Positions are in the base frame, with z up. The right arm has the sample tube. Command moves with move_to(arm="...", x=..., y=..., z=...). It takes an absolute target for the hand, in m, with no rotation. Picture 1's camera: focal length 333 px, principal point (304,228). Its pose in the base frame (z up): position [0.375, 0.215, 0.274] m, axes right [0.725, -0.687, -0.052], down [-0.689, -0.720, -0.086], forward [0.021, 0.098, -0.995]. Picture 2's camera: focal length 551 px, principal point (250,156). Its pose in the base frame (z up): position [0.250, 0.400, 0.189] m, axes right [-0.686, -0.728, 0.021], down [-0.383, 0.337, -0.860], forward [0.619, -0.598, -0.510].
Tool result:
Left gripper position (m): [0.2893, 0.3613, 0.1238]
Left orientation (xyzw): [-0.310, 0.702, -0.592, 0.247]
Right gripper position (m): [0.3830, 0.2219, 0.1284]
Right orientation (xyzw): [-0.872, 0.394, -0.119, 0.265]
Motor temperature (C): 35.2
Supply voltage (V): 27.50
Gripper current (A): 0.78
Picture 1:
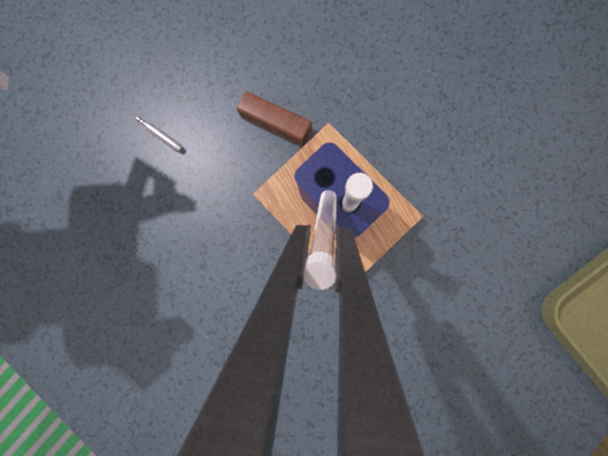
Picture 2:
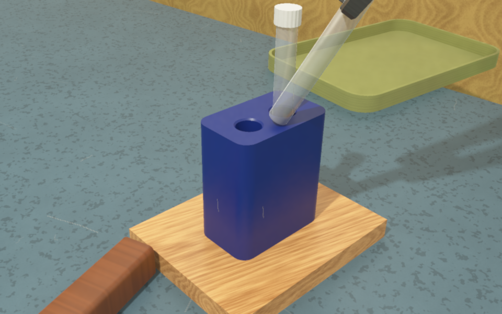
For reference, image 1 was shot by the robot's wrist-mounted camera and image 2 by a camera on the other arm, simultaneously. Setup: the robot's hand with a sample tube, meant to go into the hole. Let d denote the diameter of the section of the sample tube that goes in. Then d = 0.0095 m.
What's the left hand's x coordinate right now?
0.2893

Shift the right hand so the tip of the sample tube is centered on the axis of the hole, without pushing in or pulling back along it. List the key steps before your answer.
Now at [0.3830, 0.2219, 0.1284]
Move by [0.0073, 0.0108, 0.0000]
x: 0.3830 + 0.0073 = 0.3903
y: 0.2219 + 0.0108 = 0.2327
z: 0.1284 + 0.0000 = 0.1284
Answer: move_to(arm="right", x=0.3903, y=0.2327, z=0.1284)
